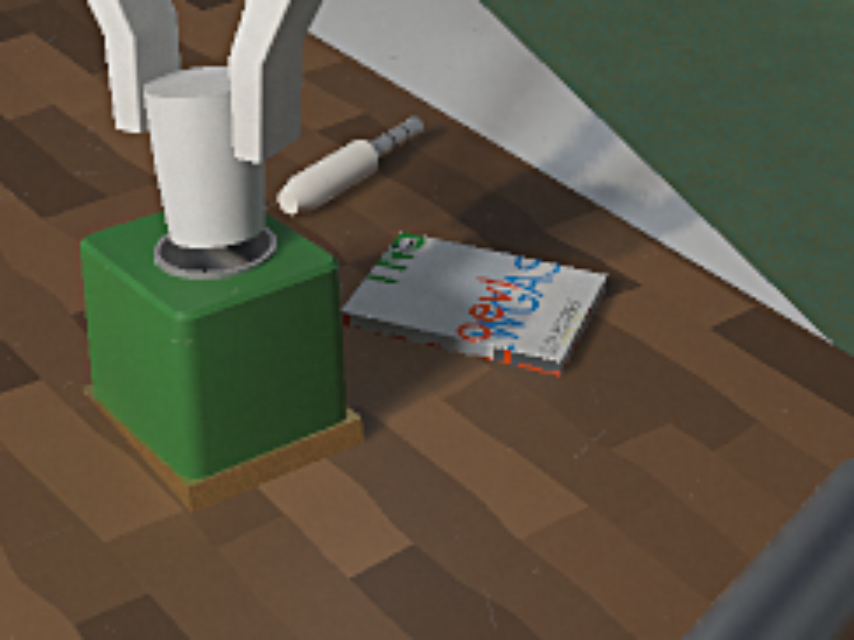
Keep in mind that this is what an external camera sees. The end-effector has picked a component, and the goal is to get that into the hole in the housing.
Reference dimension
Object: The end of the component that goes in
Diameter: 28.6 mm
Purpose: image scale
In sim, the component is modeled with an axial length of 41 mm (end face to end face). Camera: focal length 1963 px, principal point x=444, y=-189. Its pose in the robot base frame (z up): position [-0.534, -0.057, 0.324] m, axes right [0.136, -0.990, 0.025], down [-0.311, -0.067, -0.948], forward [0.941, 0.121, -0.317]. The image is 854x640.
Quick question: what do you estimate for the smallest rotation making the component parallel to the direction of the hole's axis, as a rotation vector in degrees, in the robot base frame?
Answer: [4, -6, 0]
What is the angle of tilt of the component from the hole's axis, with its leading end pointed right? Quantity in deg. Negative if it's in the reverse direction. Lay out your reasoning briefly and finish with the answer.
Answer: Leading end at x=217, y=231
30 mm back along its center line: x=205, y=121
If it were straight, that would be at x=210, y=124
The difference has a component of 4.4 px left
At about 3.86 px/mm, that's 4.4 / 3.86 = 1.1 mm
Its rear end leans asin(1.1 / 30) = 2° that way, so its leading end points right
So: 2
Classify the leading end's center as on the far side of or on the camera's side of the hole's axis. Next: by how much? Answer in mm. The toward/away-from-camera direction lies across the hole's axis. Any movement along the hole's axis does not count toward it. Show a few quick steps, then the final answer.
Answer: Leading end at x=217, y=231, hole at x=215, y=245
Gap along the axis ≈ 3.5 mm
Pushed straight in, it lands at x=218, y=243
Its miss has a component of 2.6 px away from the camera
Scale that way ≈ 1.67 px/mm
Offset = 2.6 / 1.67 = 1.6 mm
So: far side, 1.6 mm
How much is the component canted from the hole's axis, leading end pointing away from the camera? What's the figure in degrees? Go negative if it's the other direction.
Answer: -7
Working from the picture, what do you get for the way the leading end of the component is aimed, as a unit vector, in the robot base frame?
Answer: [-0.17, -0.14, -0.97]
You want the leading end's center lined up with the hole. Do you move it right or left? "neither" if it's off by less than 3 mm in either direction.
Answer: neither
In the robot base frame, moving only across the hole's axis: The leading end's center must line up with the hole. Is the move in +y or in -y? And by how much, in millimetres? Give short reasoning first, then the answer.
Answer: Move right ≈ -0.8 mm, along [0.28, -0.96, 0.05]
Move away from the camera ≈ -1.6 mm, along [0.96, 0.27, -0.09]
y: -0.8 × -0.96 + -1.6 × 0.27 = 0.3 mm
So: +y, 0.3 mm
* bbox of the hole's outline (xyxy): [159, 221, 271, 271]
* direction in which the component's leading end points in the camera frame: [0.09, 0.99, 0.13]
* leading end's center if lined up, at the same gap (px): x=214, y=233
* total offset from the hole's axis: 1.8 mm
